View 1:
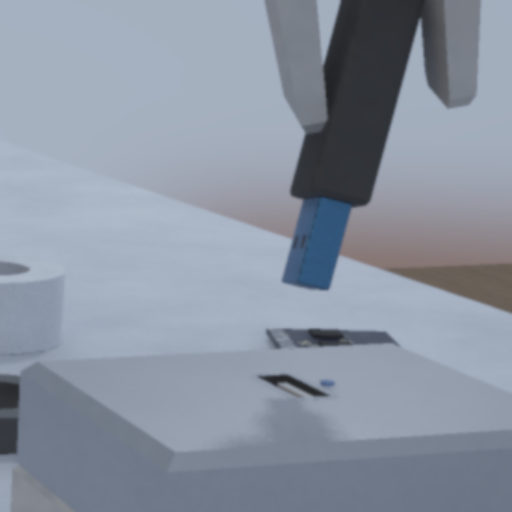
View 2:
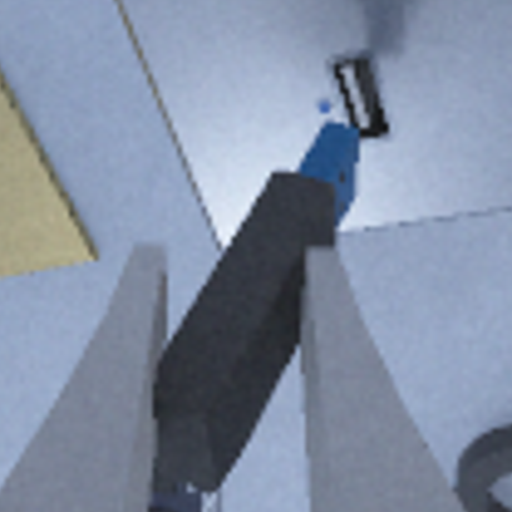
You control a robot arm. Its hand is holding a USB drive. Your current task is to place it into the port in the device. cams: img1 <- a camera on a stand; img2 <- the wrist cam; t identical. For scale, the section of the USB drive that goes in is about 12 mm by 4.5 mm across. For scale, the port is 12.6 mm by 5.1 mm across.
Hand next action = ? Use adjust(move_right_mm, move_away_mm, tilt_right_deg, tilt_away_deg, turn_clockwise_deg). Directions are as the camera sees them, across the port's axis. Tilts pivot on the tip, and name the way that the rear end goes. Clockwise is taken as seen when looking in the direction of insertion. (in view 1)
adjust(-0.5, -0.6, -10, -13, -19)
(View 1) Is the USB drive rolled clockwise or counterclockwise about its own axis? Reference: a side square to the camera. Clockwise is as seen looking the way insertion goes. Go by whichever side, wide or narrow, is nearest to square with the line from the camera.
Counterclockwise
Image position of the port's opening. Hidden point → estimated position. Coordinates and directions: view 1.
[292, 386]
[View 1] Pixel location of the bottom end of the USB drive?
[304, 286]
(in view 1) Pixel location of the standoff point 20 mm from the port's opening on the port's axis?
[304, 243]
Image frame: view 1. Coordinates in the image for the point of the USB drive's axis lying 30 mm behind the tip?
[362, 70]
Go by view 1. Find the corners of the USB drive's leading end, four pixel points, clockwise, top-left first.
[280, 282], [297, 283], [329, 291], [311, 290]
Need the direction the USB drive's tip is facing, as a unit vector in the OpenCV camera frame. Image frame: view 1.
[-0.24, 0.97, 0.10]
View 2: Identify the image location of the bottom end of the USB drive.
[342, 157]
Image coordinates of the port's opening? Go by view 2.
[361, 99]
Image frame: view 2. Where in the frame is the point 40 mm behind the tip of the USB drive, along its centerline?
[207, 397]
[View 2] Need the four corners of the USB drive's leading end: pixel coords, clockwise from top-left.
[325, 117], [359, 126], [357, 194], [326, 185]
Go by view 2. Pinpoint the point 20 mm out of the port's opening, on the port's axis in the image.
[340, 180]
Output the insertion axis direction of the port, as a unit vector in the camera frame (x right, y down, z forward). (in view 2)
[0.21, -0.59, 0.78]
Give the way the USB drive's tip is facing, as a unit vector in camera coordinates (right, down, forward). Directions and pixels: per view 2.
[0.41, -0.68, 0.60]
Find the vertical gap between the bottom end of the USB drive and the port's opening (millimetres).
13.9 mm
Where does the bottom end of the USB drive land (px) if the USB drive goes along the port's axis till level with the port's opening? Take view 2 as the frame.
[357, 102]
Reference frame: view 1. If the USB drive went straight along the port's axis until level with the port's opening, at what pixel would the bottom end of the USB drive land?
[296, 385]
